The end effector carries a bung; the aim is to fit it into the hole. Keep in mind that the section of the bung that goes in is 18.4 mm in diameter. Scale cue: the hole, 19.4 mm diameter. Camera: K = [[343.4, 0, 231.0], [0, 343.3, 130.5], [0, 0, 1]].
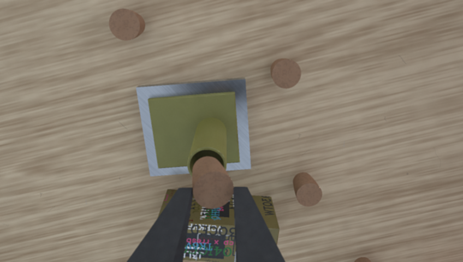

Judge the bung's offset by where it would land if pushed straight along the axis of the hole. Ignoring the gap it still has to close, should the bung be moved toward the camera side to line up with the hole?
No

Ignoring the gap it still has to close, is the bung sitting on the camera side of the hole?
Yes

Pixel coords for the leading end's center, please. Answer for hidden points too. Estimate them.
(207, 170)

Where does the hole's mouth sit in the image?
(206, 165)

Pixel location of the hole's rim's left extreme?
(189, 163)

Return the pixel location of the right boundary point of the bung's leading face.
(221, 170)

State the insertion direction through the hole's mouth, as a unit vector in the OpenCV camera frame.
[-0.02, -0.30, 0.95]

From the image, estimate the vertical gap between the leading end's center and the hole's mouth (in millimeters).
9

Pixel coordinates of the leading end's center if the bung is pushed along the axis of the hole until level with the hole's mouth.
(207, 163)

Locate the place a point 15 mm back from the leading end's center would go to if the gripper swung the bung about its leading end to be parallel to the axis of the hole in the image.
(205, 182)
